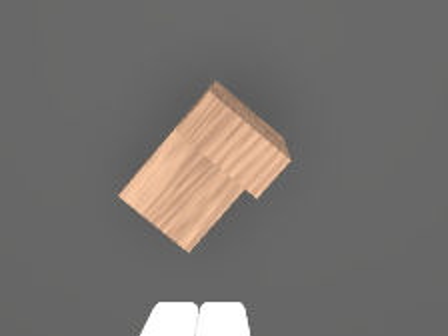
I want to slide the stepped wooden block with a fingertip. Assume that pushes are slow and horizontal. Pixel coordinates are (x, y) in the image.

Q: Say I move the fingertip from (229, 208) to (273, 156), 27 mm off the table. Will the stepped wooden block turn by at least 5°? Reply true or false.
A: true
